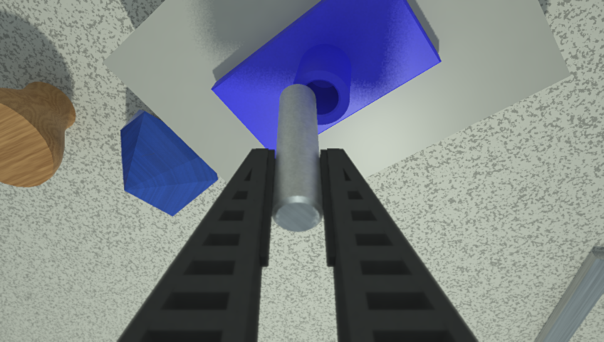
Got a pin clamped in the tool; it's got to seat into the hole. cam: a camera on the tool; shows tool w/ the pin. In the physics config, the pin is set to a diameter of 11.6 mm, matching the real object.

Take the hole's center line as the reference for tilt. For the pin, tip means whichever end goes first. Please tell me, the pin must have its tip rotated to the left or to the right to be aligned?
To the right.

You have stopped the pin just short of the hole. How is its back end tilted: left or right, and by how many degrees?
Right, 8°

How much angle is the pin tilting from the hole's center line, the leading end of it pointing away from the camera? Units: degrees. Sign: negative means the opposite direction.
-2

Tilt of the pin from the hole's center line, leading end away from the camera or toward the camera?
Toward

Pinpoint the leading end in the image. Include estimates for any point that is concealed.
(297, 98)

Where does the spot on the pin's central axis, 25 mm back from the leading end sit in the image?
(297, 146)

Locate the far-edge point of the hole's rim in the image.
(315, 115)

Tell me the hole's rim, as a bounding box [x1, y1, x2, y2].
[300, 81, 338, 115]

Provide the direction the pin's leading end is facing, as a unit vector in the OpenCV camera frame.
[0.00, -0.65, 0.76]

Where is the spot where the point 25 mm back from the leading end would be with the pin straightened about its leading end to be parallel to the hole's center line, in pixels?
(285, 140)

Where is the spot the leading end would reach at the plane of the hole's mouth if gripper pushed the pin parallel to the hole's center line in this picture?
(298, 95)
